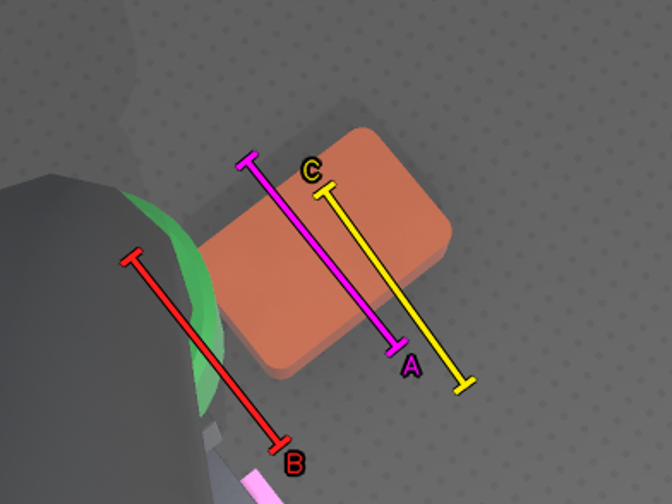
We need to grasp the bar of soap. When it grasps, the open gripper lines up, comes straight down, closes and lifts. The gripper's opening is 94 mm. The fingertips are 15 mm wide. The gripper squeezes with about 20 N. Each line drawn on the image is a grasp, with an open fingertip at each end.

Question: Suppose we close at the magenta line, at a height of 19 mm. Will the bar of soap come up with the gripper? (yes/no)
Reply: yes
